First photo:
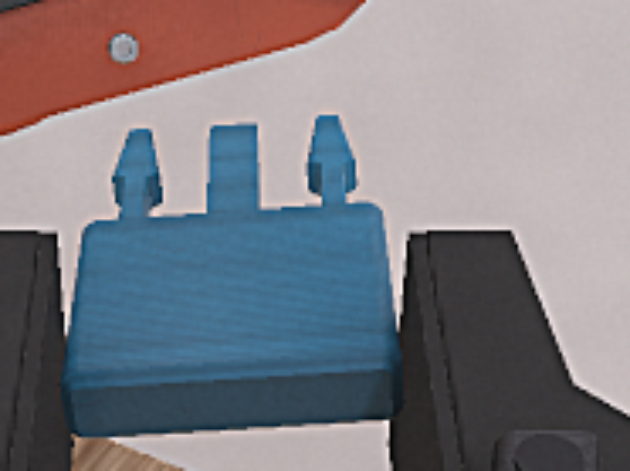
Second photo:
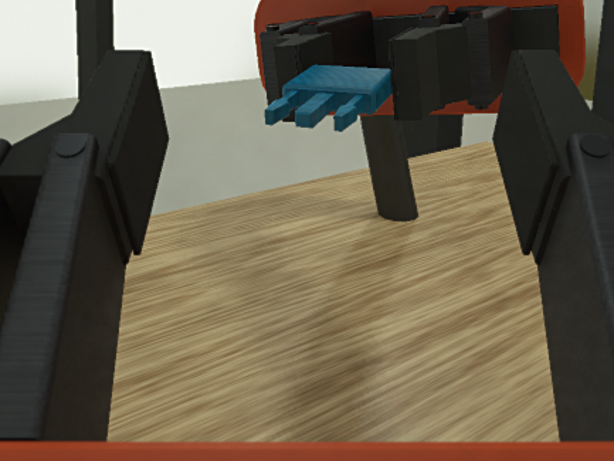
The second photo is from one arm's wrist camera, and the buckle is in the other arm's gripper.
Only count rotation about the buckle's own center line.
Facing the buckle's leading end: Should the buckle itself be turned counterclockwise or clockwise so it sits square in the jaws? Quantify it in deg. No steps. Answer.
5° counterclockwise
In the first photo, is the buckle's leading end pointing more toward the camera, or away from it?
Away
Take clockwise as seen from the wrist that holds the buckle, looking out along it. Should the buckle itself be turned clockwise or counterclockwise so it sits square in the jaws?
Clockwise
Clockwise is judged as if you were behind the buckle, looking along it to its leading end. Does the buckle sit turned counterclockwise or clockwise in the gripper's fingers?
Counterclockwise
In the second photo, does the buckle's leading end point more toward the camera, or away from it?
Toward
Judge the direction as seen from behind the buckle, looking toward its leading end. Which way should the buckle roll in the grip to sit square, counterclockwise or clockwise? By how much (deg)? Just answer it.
5° clockwise
